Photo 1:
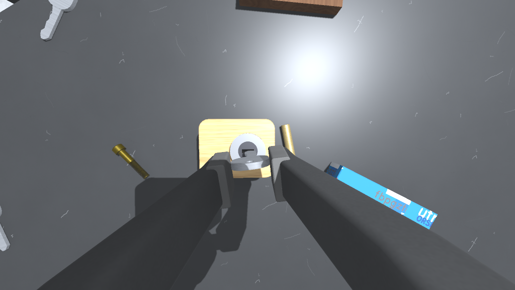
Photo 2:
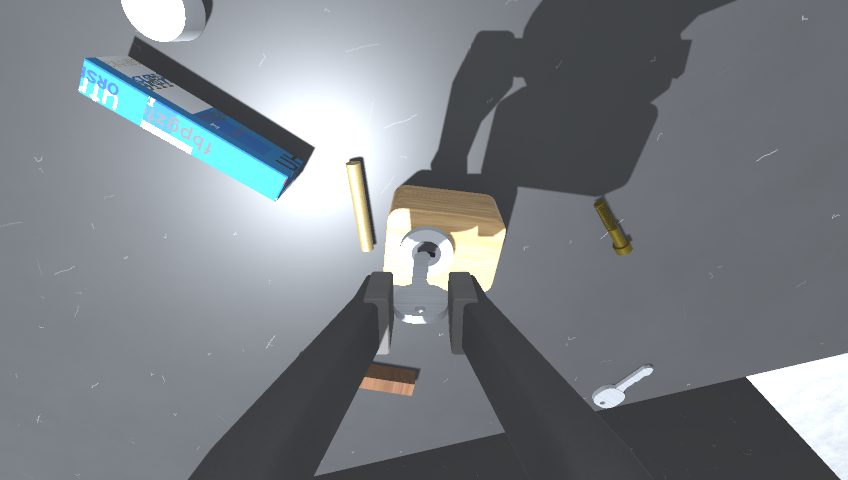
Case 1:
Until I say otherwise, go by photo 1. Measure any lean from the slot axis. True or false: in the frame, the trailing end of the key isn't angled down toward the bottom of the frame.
False
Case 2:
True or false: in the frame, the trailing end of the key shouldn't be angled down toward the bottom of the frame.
True
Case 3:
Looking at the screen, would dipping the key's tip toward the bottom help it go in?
Yes
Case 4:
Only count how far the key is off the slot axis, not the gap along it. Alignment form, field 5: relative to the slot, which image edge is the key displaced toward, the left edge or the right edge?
Right edge
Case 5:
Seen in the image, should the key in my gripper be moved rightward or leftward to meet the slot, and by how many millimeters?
Leftward, 1.4 mm
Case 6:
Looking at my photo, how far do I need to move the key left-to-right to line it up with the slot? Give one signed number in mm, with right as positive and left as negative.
-1.4 mm
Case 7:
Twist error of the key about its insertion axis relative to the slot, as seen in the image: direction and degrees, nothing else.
counterclockwise 7°
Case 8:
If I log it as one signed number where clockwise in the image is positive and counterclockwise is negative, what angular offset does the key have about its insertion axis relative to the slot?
-7°
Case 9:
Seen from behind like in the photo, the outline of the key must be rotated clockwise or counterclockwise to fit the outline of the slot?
clockwise
